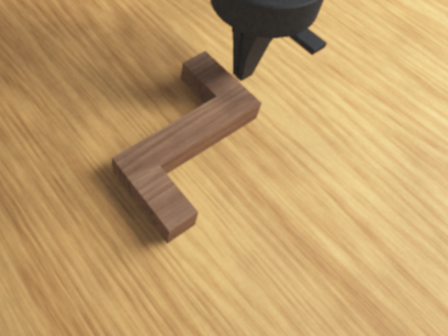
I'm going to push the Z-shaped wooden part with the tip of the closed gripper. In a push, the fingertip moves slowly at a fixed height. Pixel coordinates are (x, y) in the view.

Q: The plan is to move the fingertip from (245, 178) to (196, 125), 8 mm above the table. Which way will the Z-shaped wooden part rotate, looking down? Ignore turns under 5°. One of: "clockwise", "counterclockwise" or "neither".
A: counterclockwise
